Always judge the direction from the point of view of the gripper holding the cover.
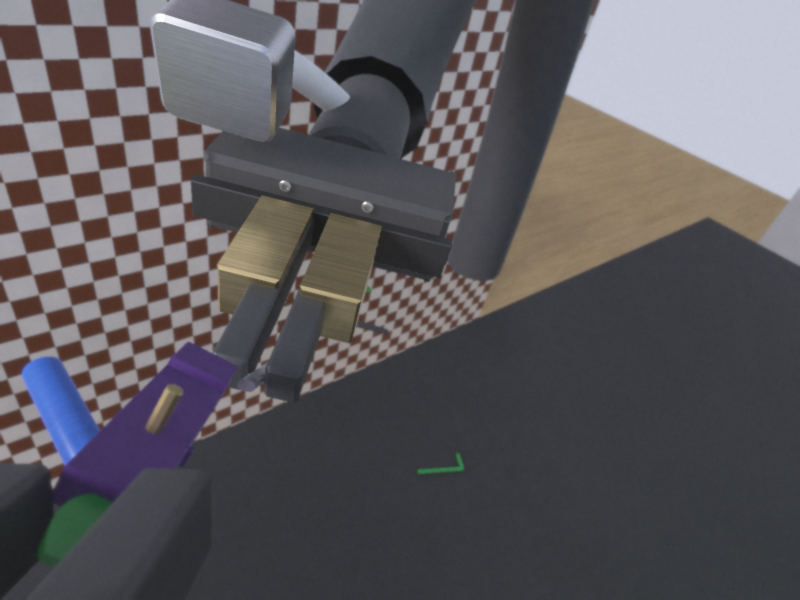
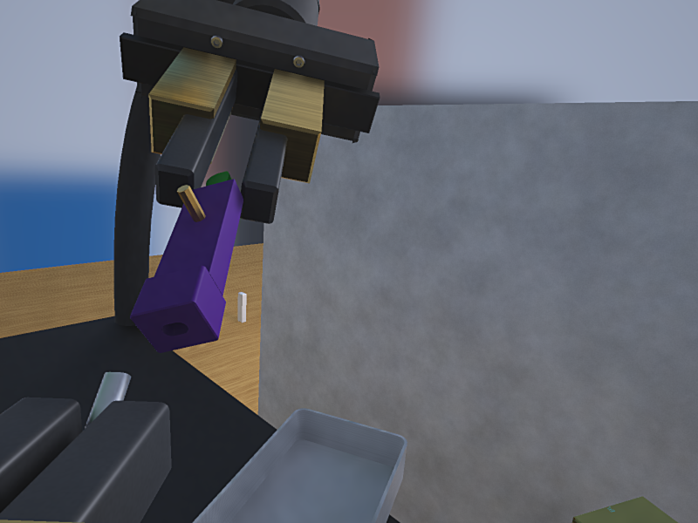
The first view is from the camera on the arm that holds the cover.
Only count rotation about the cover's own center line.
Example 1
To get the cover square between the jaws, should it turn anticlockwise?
yes

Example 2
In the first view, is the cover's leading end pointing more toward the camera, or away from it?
away
